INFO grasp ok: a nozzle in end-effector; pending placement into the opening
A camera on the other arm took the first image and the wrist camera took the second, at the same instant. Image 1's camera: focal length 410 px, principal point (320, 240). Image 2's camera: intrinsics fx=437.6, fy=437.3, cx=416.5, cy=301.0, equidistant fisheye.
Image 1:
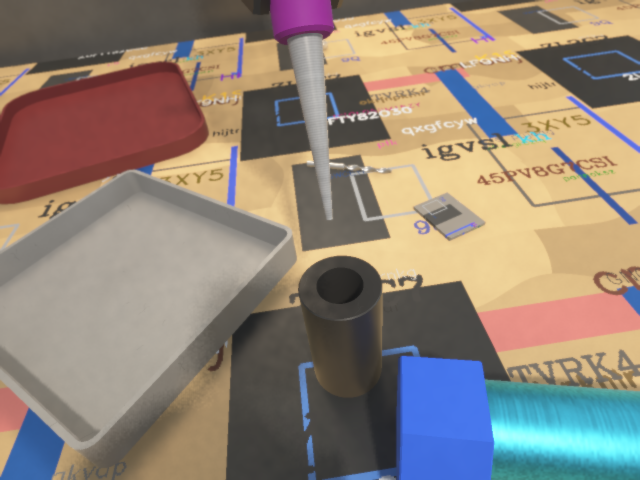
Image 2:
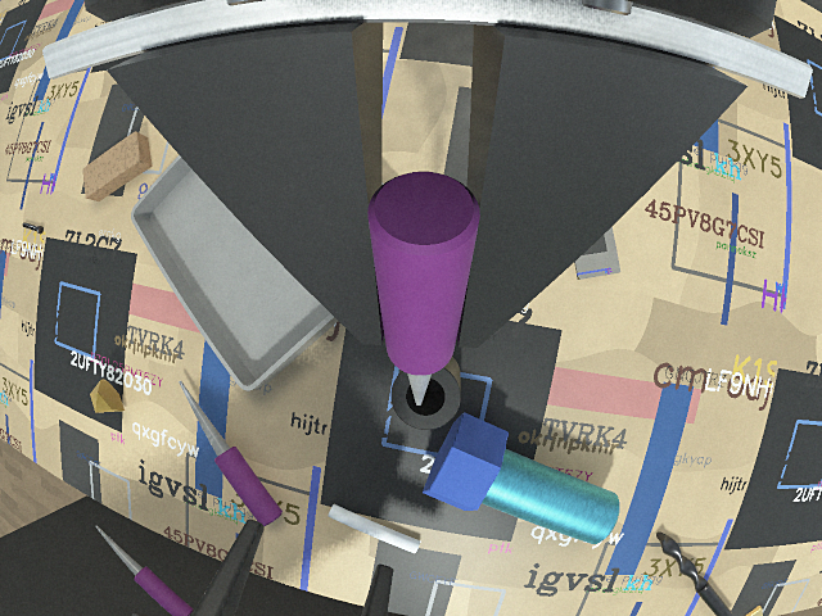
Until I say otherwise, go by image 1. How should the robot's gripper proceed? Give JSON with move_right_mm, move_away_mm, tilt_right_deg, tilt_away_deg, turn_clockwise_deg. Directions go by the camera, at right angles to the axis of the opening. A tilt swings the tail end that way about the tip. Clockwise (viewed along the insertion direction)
{"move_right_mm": 1.1, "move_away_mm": -3.2, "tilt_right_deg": 2, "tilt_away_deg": -30, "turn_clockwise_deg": 0}
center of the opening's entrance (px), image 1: (339, 284)
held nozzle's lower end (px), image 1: (329, 219)
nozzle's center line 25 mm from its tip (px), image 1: (317, 131)
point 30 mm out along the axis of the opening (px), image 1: (332, 215)
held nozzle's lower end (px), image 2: (418, 403)
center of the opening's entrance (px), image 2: (425, 396)
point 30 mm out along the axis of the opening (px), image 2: (418, 415)
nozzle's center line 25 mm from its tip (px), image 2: (419, 378)
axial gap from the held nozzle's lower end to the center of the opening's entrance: 25.9 mm
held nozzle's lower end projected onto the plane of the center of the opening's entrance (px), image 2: (424, 388)
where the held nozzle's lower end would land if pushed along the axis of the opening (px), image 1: (335, 277)
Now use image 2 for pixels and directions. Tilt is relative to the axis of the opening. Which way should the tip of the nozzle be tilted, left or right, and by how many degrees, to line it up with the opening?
Right, 5 degrees
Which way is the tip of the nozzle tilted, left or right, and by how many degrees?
Left, 5 degrees
